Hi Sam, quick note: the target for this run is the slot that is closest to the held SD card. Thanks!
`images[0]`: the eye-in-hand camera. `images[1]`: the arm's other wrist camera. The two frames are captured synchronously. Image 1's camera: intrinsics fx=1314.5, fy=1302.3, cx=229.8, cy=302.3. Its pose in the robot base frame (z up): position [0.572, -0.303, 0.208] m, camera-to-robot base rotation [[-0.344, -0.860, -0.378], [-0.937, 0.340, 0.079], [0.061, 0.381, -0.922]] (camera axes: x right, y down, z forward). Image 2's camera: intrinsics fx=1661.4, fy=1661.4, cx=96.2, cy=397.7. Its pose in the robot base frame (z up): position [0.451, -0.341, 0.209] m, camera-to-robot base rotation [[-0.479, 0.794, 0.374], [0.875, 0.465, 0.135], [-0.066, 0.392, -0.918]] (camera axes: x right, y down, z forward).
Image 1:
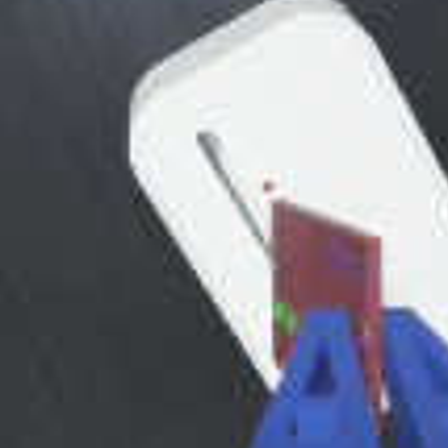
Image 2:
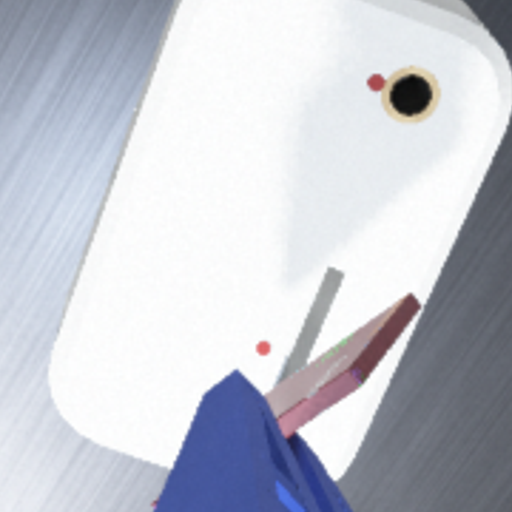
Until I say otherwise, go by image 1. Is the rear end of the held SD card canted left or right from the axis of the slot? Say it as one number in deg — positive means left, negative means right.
-17

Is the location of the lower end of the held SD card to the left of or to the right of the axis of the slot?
right

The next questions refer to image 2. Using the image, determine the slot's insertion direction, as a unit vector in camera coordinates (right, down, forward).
[0.07, -0.39, 0.92]

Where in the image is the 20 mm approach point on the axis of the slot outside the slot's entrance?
(304, 426)

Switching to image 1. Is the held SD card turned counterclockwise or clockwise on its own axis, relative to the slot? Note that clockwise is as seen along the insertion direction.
clockwise

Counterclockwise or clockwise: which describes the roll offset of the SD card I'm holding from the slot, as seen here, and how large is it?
Clockwise, 30°.

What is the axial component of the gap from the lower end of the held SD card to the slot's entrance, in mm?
17.6

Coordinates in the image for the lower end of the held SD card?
(277, 282)

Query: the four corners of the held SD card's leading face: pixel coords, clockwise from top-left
(268, 198), (283, 197), (286, 364), (272, 365)

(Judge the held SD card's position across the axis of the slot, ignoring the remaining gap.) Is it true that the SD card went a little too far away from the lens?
Yes

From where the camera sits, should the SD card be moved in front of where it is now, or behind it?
in front

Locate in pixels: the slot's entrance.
(243, 200)

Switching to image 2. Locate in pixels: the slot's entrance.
(296, 359)

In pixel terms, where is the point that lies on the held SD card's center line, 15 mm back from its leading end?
(296, 397)

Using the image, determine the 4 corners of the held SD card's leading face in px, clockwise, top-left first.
(240, 410), (411, 290), (423, 305), (251, 425)

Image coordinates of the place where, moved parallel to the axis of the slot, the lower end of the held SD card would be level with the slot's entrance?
(320, 305)

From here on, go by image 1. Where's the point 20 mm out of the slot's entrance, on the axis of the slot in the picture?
(253, 245)

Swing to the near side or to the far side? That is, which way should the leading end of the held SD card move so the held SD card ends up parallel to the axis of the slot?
near side

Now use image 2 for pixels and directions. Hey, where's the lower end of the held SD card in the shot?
(329, 359)

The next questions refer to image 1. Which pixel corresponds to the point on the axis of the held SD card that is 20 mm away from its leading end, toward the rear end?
(334, 315)

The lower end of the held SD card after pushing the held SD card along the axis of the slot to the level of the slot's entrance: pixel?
(266, 240)

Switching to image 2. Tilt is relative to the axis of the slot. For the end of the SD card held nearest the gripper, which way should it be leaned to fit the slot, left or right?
right

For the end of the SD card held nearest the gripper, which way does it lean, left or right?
left
